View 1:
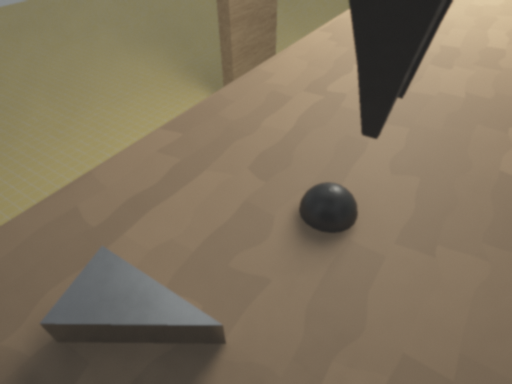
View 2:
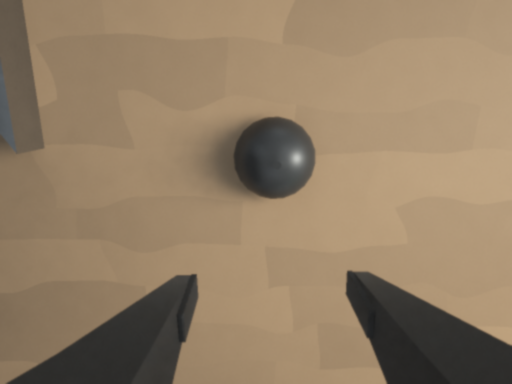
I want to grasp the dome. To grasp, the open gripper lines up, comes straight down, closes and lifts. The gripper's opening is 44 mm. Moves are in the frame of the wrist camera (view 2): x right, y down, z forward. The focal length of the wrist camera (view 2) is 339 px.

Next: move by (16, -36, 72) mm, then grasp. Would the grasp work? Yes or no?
No

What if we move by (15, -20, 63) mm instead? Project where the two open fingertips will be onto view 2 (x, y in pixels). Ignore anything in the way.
(252, 207) and (342, 205)

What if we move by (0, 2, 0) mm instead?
(197, 291) and (345, 288)
